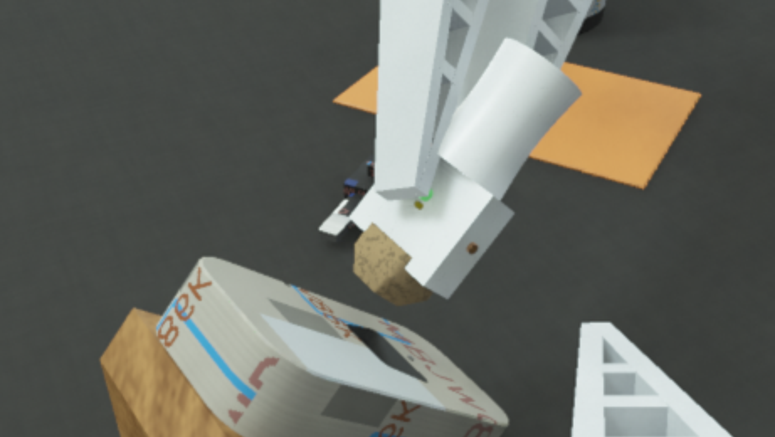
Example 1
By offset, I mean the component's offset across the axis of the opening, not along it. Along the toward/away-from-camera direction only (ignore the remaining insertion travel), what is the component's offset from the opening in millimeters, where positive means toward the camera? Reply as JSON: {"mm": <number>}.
{"mm": -7.3}
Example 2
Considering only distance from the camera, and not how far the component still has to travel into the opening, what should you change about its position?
Move it closer to the camera
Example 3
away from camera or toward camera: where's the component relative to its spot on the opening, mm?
away from camera, 7.3 mm
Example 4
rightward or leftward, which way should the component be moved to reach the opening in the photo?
rightward
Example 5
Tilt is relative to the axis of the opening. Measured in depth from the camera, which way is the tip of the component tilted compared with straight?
Toward the camera
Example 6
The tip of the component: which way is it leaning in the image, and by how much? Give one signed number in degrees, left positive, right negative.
3°
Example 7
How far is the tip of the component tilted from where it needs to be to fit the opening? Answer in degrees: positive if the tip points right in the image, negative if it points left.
-3°
